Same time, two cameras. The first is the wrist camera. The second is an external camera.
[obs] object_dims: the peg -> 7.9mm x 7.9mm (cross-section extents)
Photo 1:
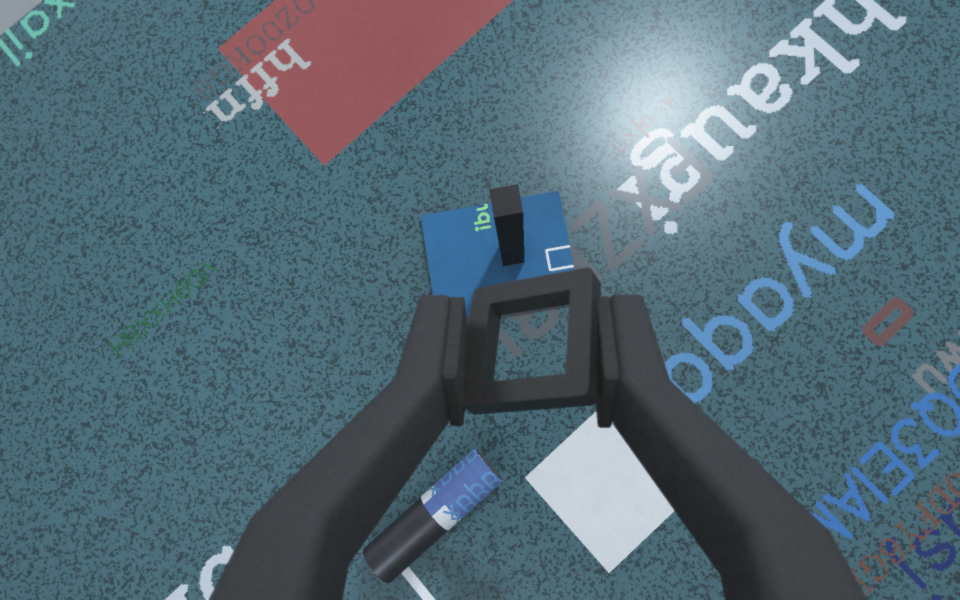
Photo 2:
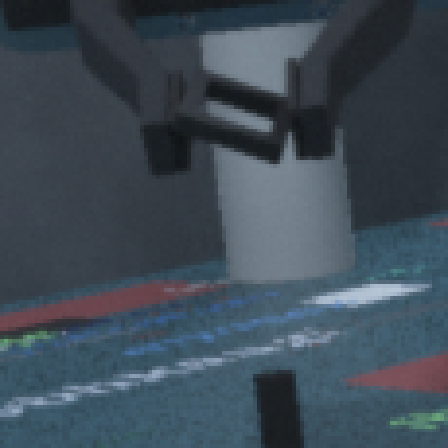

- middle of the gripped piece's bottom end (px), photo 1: (536, 347)
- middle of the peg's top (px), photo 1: (505, 200)
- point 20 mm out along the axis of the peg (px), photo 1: (502, 173)
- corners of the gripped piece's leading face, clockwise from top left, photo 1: (485, 300), (601, 279), (598, 405), (469, 415)
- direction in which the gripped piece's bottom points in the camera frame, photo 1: [0.48, 0.49, 0.73]
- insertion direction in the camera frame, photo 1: [0.08, 0.16, 0.98]
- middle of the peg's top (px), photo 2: (274, 374)
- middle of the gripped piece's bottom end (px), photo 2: (233, 125)
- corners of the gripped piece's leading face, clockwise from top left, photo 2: (189, 85), (292, 119), (279, 166), (171, 131)
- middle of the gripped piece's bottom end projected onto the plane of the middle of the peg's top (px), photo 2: (259, 341)
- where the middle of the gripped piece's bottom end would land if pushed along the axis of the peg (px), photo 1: (534, 364)

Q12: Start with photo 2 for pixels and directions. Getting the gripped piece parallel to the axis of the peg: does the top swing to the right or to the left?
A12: left

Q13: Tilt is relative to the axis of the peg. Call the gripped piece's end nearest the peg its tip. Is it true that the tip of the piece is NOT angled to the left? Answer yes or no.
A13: no

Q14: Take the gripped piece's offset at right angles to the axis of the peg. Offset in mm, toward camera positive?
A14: -44.2 mm

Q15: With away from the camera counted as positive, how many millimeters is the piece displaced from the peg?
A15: 44.2 mm

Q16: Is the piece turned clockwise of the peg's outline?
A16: Yes.

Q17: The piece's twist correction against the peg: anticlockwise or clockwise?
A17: The twist correction is anticlockwise.

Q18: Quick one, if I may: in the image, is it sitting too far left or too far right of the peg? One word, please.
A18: left

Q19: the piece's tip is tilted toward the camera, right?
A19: no

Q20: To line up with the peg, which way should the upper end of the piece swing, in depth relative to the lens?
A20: Away from the lens

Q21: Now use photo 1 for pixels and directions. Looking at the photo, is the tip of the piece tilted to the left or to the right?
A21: To the right.

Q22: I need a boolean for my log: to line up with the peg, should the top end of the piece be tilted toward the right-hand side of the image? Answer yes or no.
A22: yes
